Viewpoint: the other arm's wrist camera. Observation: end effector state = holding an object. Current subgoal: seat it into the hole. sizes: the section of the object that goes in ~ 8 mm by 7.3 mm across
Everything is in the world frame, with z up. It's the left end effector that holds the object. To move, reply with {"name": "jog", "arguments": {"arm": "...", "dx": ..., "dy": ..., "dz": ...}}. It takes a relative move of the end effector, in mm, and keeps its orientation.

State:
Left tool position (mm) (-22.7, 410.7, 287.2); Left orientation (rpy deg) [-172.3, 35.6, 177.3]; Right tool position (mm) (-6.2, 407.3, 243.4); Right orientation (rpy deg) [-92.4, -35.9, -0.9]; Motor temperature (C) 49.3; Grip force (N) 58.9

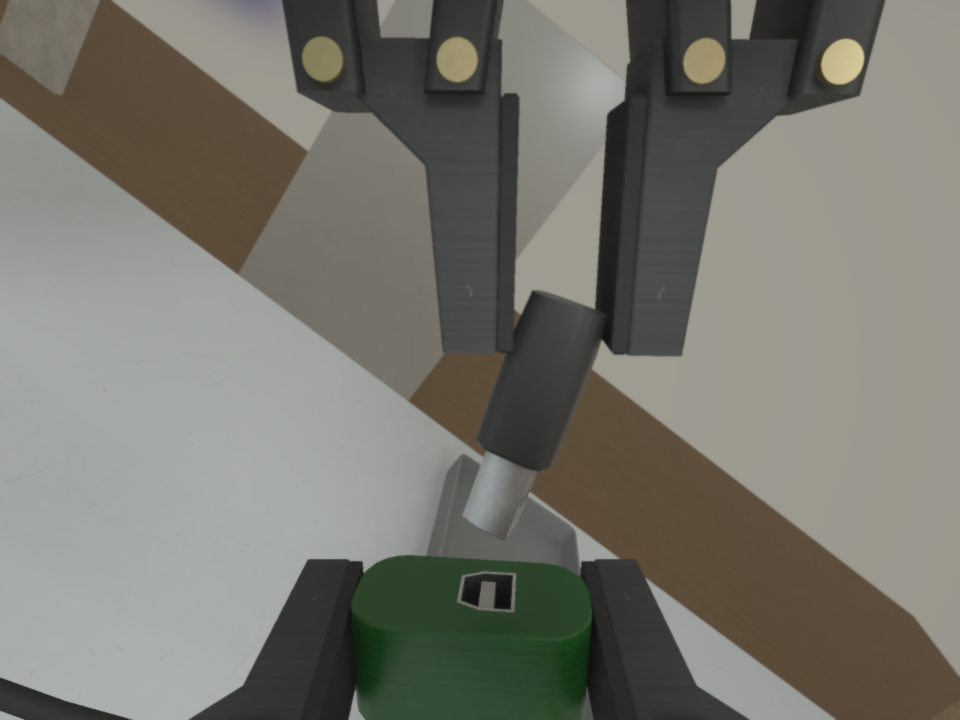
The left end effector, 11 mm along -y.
{"name": "jog", "arguments": {"arm": "left", "dx": 0.0, "dy": -11.0, "dz": 0.0}}
